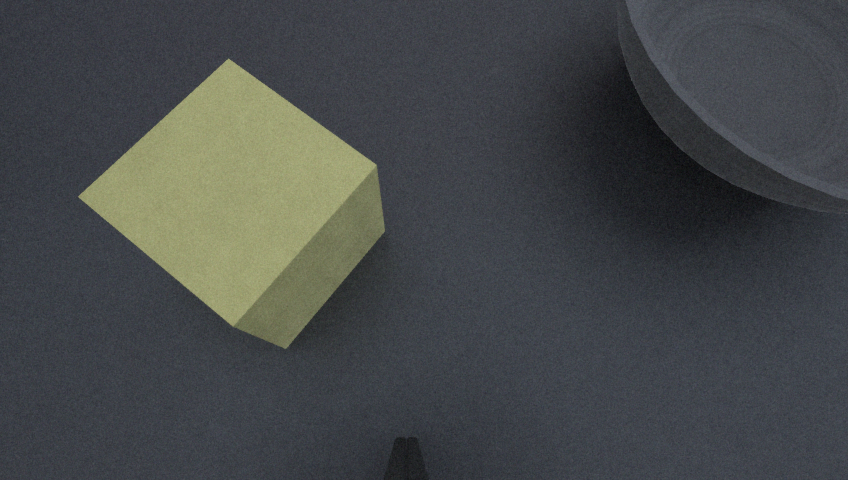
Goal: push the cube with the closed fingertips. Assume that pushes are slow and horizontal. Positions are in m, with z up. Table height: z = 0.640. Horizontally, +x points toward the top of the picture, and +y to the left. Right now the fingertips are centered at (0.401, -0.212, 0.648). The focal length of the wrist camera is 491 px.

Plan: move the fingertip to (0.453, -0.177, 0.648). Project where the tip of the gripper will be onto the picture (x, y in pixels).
(297, 271)

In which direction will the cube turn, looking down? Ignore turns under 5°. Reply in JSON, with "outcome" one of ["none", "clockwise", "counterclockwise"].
{"outcome": "none"}
